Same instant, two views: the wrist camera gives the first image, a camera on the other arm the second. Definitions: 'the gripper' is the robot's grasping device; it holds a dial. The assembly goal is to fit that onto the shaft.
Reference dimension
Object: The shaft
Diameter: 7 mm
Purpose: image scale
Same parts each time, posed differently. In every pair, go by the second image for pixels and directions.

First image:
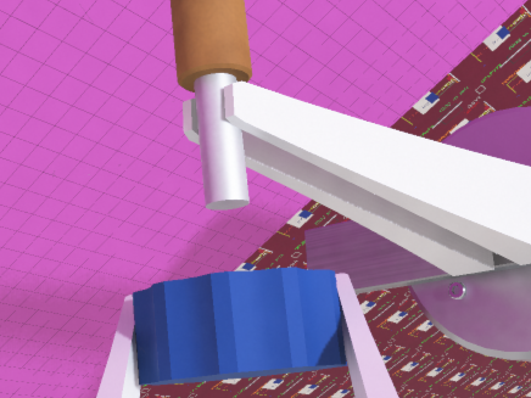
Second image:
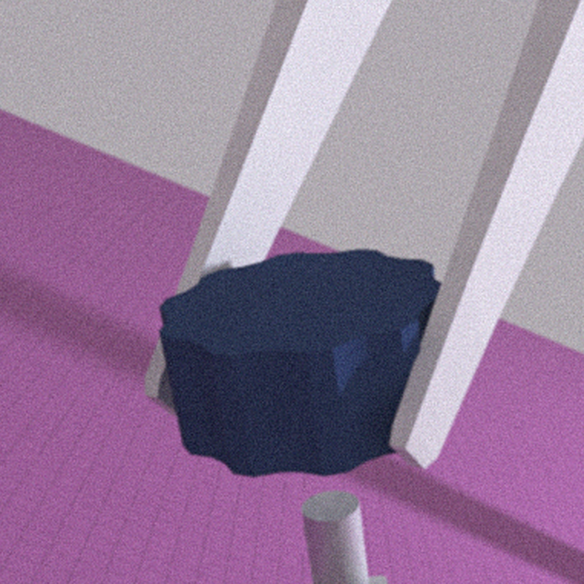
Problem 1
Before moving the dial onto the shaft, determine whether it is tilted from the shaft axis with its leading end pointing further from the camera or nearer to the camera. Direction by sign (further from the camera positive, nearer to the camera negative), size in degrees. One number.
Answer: 0
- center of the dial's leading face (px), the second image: (317, 409)
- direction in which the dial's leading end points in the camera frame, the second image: [0.10, 0.87, 0.49]

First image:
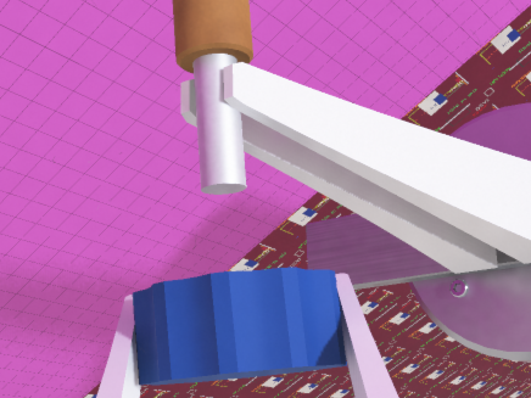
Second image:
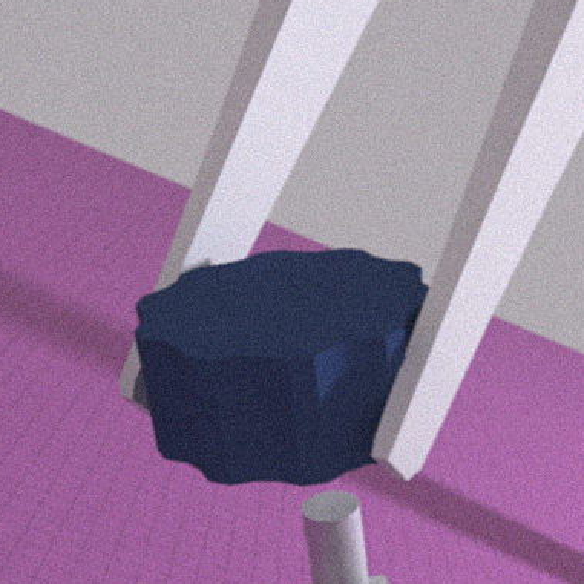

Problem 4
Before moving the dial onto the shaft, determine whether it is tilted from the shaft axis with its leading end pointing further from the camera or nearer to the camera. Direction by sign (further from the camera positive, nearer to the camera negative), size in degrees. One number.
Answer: +1
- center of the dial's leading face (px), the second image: (297, 413)
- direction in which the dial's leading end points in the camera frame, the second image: [0.08, 0.86, 0.50]
